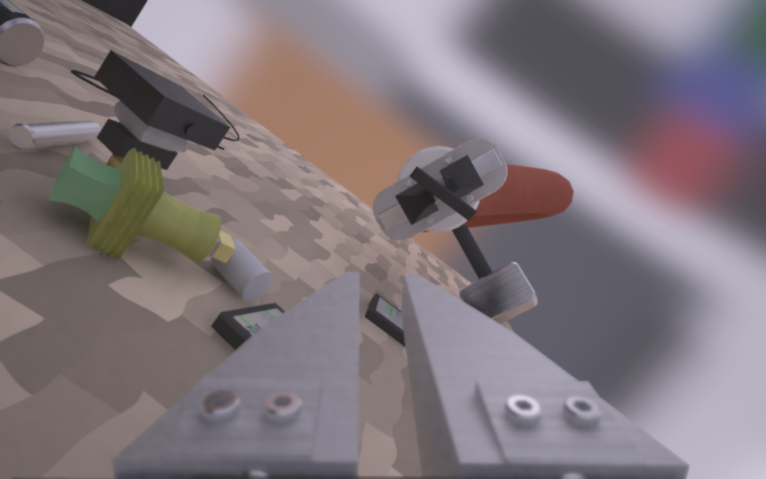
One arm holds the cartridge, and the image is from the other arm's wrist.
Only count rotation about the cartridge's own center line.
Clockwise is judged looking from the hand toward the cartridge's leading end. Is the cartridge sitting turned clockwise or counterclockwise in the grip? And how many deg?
clockwise, 24°
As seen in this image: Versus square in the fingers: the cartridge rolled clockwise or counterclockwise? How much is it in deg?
counterclockwise, 24°
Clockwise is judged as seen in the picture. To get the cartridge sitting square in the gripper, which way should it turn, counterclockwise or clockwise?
clockwise
